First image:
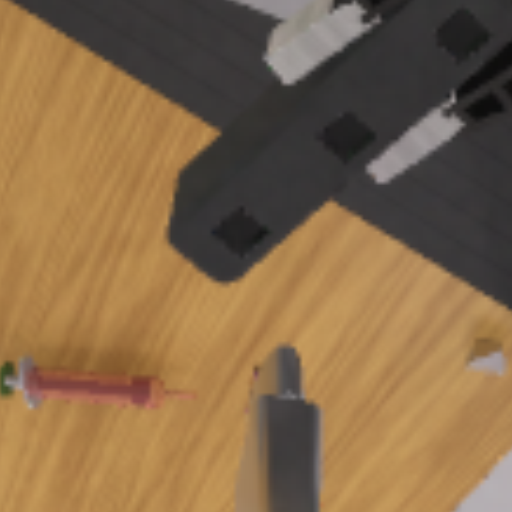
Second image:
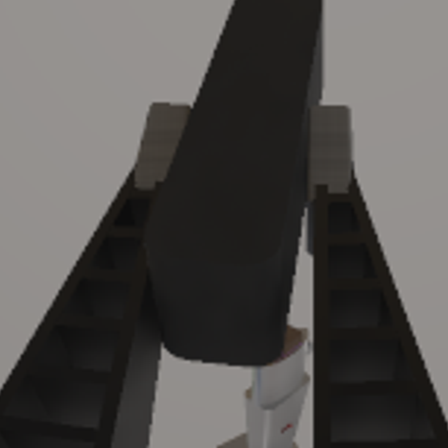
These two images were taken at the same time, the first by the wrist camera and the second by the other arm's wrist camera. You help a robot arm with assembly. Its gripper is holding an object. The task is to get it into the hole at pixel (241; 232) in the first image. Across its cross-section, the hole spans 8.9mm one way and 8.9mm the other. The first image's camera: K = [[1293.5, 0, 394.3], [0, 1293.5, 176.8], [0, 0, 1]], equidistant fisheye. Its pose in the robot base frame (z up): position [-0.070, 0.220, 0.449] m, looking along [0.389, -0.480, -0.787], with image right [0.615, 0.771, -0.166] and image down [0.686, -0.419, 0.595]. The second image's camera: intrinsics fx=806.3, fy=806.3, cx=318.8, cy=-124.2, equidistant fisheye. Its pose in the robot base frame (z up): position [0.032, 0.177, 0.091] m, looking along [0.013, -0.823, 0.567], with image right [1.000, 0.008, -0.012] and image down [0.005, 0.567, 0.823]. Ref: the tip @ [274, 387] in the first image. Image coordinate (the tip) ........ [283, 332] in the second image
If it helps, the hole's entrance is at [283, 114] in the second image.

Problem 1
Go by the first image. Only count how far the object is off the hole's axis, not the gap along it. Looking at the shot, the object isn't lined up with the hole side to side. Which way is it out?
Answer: Right
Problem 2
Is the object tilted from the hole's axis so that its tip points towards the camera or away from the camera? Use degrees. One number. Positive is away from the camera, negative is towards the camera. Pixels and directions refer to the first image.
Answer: 9.2
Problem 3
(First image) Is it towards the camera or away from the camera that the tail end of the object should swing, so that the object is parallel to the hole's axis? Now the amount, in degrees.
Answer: Away, 9.2°
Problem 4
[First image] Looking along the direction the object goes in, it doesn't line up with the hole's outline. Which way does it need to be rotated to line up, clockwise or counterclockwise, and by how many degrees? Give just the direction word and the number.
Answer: clockwise 33.1
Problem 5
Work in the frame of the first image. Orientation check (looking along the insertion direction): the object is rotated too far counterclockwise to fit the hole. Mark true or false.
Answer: True
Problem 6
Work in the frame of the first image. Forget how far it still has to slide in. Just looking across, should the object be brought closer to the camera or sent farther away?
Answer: farther away
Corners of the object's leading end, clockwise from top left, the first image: [255, 363], [301, 370], [292, 411], [247, 403]
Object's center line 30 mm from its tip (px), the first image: [278, 480]
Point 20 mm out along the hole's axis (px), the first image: [236, 281]
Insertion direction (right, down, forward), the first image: [-0.05, -0.46, 0.89]
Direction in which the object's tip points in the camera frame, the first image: [-0.10, -0.31, 0.95]
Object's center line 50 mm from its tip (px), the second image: [271, 441]
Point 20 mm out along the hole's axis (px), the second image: [284, 178]
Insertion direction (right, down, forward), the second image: [0.01, -0.95, -0.32]
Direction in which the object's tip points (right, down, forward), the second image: [0.10, -0.98, -0.18]
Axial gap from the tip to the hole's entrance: 67.5 mm
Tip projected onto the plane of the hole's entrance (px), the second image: [279, 145]
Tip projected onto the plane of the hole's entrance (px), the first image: [282, 198]
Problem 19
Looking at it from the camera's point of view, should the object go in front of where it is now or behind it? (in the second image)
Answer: behind
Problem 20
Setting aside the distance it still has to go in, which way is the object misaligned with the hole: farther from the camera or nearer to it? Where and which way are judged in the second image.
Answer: Nearer
